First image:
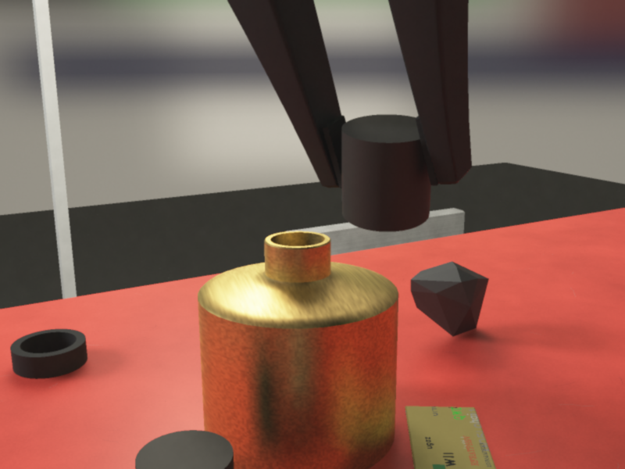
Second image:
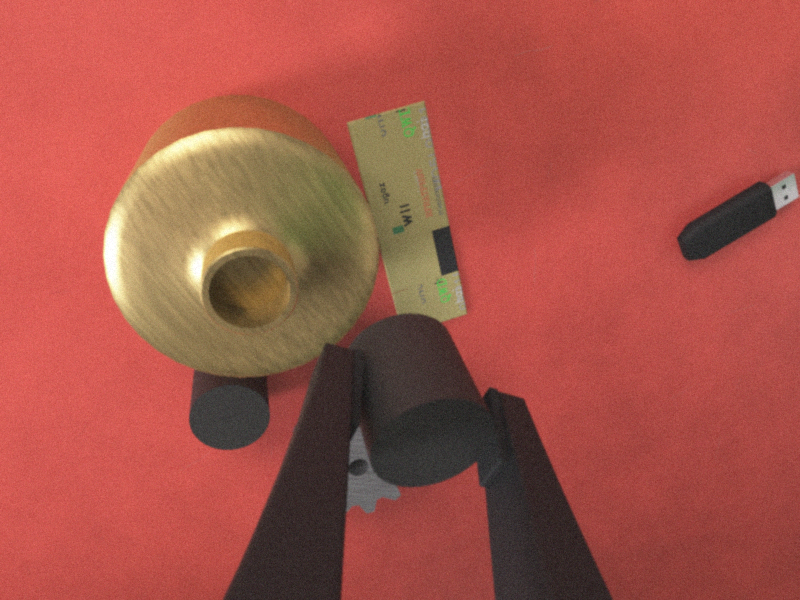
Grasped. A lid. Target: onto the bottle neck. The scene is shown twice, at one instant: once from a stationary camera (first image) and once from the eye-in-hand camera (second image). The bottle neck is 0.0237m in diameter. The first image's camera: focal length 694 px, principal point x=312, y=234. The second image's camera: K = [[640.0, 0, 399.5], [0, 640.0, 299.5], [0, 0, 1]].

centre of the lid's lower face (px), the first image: x=385, y=213
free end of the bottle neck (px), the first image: x=297, y=239
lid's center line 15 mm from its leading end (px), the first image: x=386, y=168
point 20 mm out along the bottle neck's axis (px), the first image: x=297, y=183
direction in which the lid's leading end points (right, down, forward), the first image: [0.02, 0.89, 0.45]
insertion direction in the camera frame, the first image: [0.01, 0.97, 0.25]
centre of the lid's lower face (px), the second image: x=398, y=357
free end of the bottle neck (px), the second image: x=250, y=292
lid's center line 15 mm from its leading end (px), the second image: x=415, y=400
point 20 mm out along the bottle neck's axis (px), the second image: x=252, y=331
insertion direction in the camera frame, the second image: [-0.23, -0.43, 0.88]
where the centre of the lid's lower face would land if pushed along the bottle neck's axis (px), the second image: x=386, y=329
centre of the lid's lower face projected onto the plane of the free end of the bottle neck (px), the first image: x=384, y=257
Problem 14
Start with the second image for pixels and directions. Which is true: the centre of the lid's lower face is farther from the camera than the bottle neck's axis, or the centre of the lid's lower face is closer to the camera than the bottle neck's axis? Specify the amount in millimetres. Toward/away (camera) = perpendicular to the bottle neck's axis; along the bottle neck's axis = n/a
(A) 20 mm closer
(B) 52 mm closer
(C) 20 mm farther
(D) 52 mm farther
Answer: C
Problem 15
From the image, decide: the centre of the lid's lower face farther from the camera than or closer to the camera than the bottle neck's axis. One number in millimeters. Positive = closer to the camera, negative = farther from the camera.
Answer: -20
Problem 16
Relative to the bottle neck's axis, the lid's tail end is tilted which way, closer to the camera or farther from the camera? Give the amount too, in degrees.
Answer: 12 degrees farther
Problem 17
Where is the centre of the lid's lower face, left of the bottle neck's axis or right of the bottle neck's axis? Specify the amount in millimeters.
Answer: 31 mm right
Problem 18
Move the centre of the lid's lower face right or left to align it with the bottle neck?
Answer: left
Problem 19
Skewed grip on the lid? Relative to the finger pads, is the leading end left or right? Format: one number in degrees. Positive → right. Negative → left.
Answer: -14
